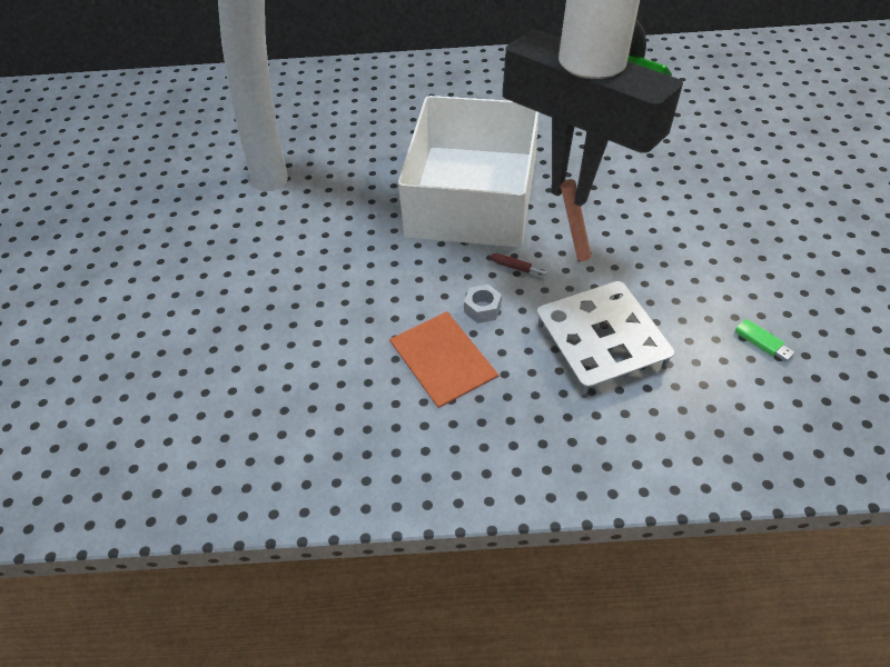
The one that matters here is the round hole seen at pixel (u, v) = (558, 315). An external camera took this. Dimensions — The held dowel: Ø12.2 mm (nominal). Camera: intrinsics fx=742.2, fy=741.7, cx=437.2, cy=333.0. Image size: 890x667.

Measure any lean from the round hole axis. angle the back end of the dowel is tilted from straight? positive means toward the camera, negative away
-8°
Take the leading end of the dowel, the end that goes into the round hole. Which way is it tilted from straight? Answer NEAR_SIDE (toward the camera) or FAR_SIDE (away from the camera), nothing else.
NEAR_SIDE
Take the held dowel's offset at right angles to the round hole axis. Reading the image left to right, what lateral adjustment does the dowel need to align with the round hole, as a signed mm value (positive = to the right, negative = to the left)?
-14.9 mm
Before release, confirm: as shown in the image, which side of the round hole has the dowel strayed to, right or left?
Right
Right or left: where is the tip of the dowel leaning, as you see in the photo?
right
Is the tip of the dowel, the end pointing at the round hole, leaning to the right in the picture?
Yes
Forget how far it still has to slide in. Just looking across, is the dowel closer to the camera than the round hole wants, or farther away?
farther away
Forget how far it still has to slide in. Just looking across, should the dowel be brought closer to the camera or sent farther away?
closer
